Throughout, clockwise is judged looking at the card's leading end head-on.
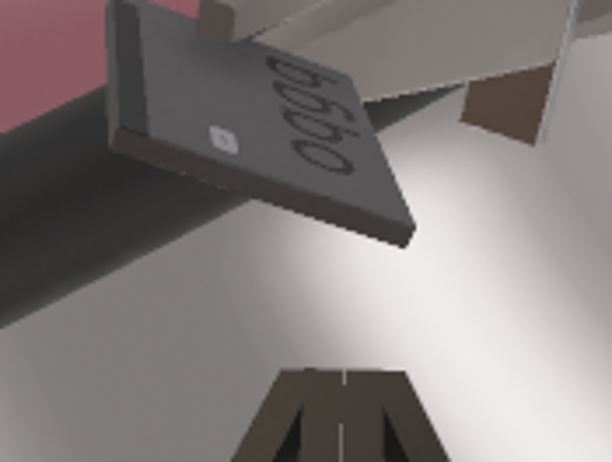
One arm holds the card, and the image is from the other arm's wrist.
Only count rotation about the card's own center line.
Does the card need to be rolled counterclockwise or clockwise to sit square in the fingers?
Counterclockwise
